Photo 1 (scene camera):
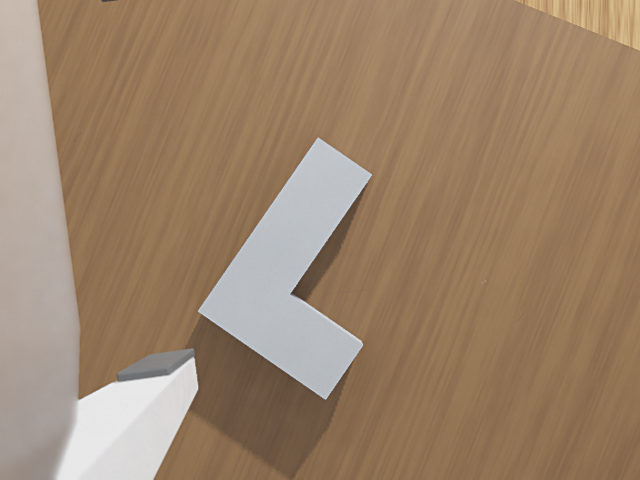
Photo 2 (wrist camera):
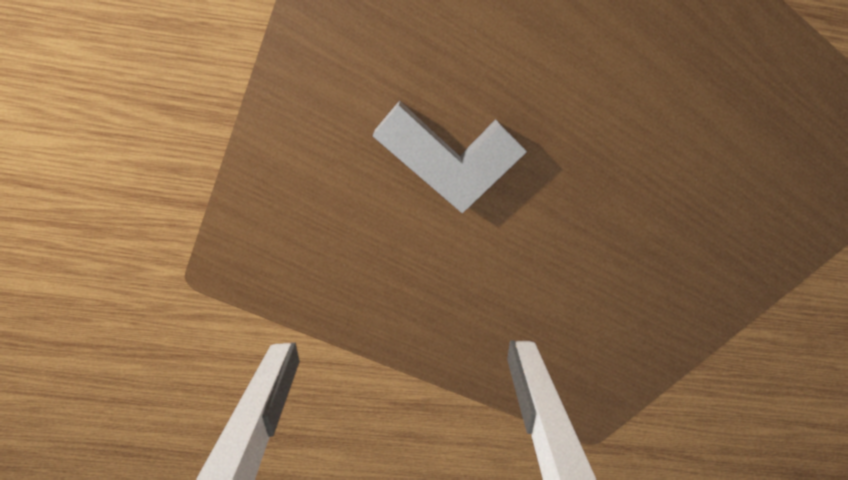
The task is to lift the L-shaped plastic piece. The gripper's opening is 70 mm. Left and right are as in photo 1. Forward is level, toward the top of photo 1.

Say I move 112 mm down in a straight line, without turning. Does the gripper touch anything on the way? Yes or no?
No
